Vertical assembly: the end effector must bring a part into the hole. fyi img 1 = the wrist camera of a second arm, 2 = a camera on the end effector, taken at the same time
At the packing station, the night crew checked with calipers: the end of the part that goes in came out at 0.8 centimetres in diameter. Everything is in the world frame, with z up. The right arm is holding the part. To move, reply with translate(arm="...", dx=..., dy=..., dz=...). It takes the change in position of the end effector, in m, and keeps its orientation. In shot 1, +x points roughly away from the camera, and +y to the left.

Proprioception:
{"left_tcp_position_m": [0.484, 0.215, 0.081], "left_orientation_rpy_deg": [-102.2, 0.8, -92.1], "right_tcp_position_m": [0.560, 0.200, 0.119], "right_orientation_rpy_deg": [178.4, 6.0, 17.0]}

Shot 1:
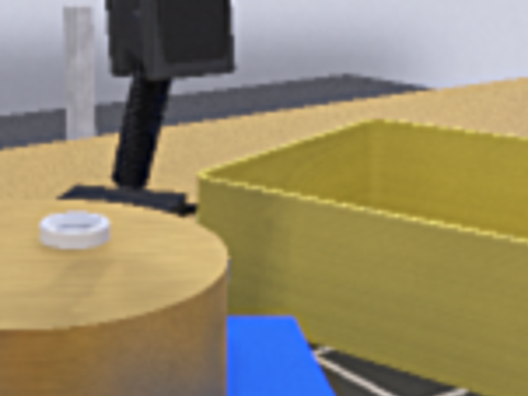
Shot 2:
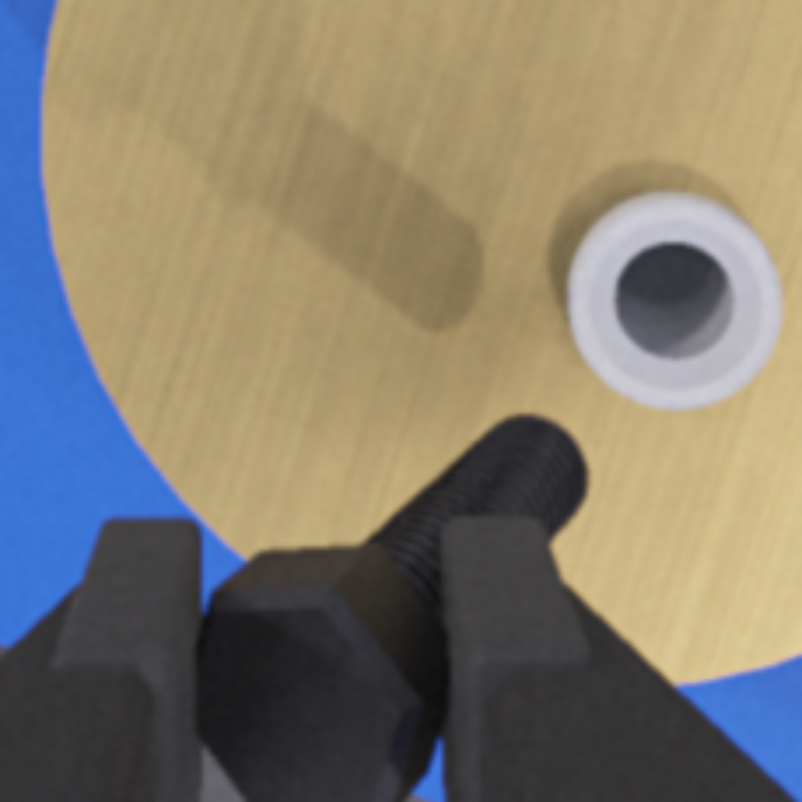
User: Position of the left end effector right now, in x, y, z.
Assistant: [0.484, 0.215, 0.081]
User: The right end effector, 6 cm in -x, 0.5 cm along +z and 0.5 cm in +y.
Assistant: translate(arm="right", dx=-0.060, dy=0.005, dz=0.005)
